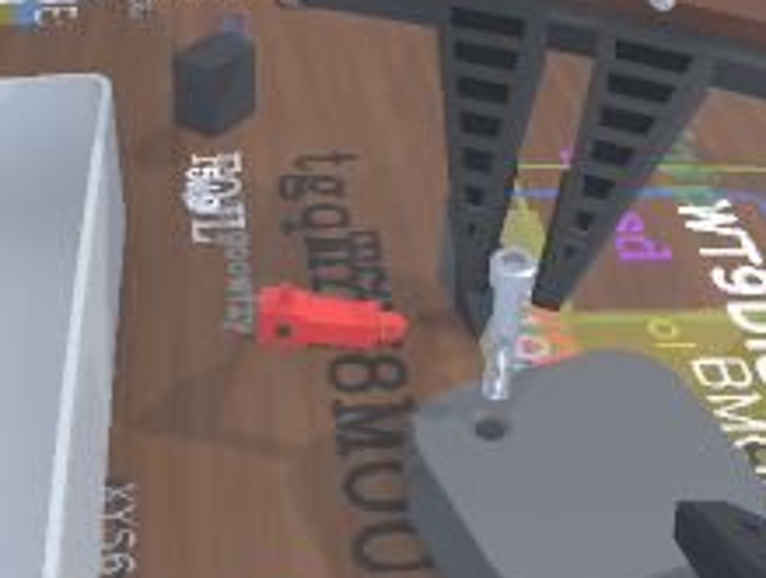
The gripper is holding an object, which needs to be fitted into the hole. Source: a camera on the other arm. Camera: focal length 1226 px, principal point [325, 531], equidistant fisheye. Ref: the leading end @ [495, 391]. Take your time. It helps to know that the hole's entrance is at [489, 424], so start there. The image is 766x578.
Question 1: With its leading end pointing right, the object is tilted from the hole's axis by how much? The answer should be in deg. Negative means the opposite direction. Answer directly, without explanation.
0
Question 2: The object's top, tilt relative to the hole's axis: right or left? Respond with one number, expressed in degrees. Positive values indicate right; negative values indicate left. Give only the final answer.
0
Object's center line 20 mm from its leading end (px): [505, 323]
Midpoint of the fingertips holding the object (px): [507, 296]
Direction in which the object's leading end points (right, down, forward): [0.00, 0.61, 0.79]
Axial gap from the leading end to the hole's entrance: 11 mm
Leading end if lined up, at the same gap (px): [495, 390]
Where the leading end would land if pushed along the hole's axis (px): [490, 426]
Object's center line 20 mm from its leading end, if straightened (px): [506, 320]
